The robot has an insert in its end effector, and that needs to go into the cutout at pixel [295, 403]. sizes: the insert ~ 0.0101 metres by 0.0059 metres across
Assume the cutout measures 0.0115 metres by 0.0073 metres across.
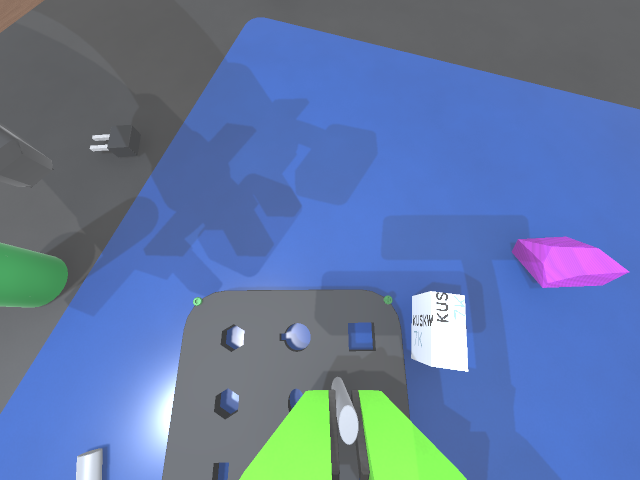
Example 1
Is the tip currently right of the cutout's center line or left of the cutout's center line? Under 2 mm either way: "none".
right

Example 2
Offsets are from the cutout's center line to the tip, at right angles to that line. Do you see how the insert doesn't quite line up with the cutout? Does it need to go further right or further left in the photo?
It needs to go further left.

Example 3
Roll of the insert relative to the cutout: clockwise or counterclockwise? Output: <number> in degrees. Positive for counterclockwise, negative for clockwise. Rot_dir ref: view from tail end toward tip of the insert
0

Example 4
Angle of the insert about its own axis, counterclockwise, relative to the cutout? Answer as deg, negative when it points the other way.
0

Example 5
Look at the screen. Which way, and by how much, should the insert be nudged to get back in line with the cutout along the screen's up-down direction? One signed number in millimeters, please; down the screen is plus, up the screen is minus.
+5.7 mm

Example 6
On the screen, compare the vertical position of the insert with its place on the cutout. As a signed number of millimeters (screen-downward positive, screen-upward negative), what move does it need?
+5.7 mm

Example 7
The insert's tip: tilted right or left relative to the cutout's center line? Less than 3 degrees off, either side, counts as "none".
none

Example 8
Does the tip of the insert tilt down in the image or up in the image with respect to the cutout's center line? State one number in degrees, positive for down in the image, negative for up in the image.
0

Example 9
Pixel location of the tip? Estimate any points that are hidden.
(337, 388)

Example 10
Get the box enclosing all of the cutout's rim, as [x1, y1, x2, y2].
[287, 388, 304, 417]

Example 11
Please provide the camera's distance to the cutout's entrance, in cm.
13.7 cm

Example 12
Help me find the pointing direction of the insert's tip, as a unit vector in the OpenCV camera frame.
[-0.01, 0.31, 0.95]

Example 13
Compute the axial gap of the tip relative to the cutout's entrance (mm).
0.2 mm

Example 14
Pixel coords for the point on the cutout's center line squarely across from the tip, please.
(295, 403)

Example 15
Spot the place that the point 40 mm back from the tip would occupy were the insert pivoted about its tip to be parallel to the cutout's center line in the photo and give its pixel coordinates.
(346, 421)

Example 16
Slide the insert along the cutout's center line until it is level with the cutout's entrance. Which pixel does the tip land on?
(337, 388)

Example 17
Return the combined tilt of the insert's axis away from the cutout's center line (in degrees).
1 degree
